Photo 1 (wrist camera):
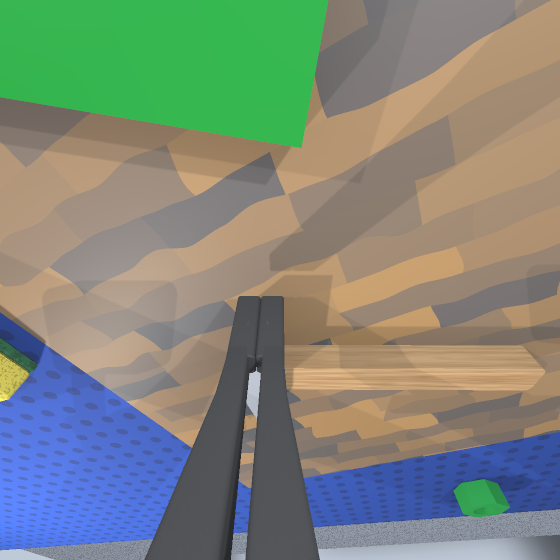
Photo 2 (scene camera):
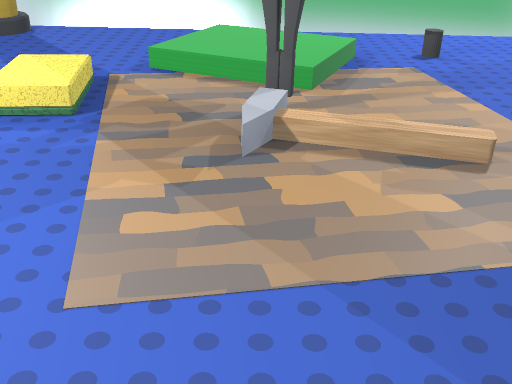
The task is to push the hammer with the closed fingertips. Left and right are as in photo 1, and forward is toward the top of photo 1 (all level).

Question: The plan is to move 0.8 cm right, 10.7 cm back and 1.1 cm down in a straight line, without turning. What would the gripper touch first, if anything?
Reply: The hammer
